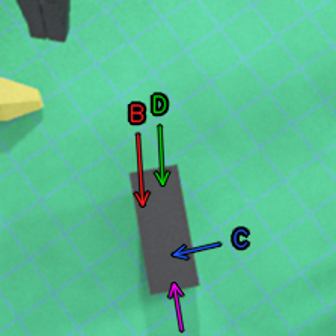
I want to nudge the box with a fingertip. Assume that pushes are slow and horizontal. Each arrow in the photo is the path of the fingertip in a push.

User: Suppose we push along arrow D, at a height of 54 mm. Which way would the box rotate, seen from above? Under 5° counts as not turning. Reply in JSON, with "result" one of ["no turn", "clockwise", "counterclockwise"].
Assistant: {"result": "no turn"}
